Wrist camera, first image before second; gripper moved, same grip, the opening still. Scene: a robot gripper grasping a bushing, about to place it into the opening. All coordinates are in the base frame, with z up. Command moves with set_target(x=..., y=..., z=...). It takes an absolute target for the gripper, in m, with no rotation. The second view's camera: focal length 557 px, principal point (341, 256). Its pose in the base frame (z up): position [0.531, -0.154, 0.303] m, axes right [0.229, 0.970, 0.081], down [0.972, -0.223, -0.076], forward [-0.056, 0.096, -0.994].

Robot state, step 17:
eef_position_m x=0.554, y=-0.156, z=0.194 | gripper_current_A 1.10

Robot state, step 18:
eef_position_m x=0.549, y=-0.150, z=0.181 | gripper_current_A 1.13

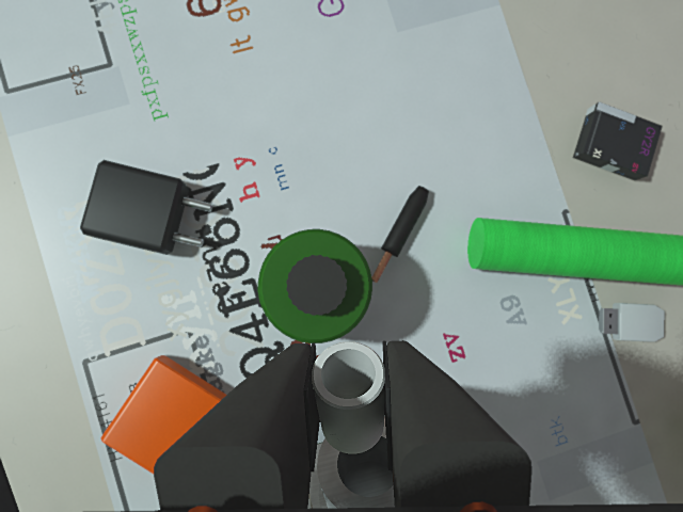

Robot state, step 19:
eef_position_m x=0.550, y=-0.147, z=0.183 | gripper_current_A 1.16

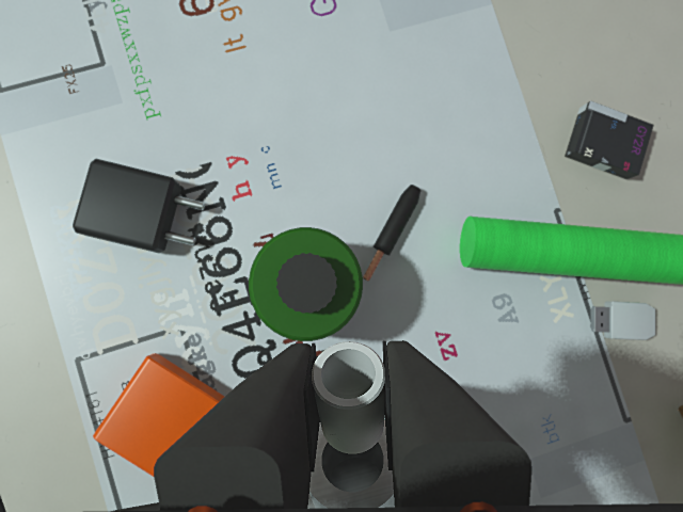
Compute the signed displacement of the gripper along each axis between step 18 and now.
x=0.001, y=0.003, z=0.002
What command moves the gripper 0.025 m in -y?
set_target(x=0.550, y=-0.172, z=0.183)
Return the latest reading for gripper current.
1.16 A
